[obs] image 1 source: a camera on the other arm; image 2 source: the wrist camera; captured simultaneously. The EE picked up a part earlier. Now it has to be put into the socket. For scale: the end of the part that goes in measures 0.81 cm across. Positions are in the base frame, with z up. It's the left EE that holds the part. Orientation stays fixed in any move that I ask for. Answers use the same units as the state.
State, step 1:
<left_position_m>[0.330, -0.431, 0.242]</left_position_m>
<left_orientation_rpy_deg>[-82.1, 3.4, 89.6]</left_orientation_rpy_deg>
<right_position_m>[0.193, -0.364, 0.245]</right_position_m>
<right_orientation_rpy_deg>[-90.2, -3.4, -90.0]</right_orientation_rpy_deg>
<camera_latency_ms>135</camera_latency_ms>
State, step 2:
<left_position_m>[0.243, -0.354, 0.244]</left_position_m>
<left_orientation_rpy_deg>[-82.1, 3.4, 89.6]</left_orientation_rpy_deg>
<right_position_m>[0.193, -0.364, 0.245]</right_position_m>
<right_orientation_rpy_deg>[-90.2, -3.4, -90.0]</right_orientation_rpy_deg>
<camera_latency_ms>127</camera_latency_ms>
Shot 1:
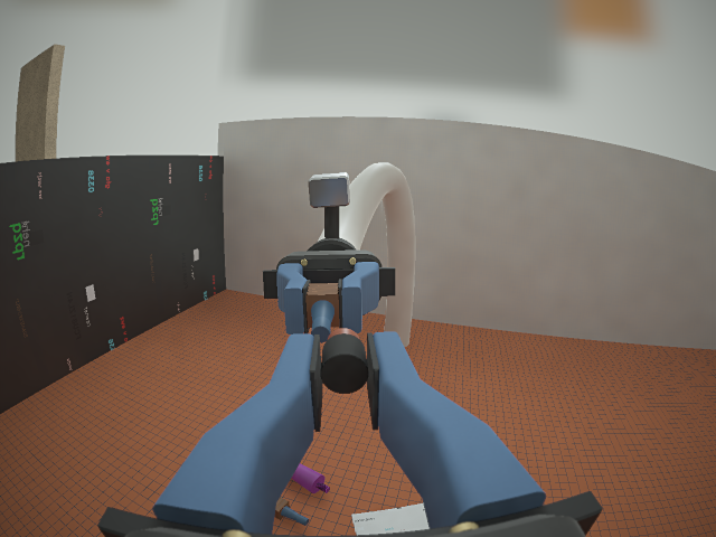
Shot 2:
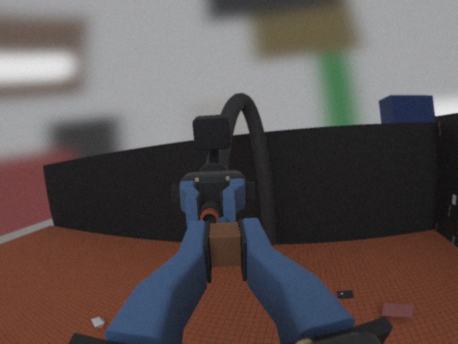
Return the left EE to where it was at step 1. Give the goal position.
[0.330, -0.431, 0.242]

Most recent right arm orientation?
[-90.2, -3.4, -90.0]
